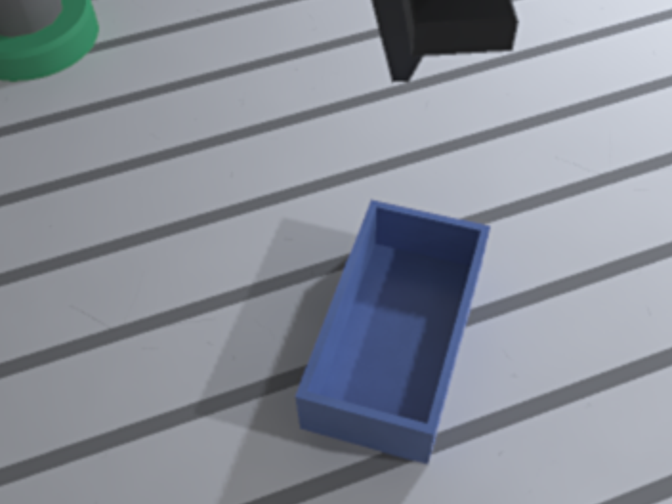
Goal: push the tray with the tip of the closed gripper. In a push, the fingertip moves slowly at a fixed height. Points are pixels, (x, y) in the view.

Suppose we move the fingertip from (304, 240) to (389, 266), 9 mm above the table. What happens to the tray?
It slides, and turns clockwise by about 20° (seen from above).
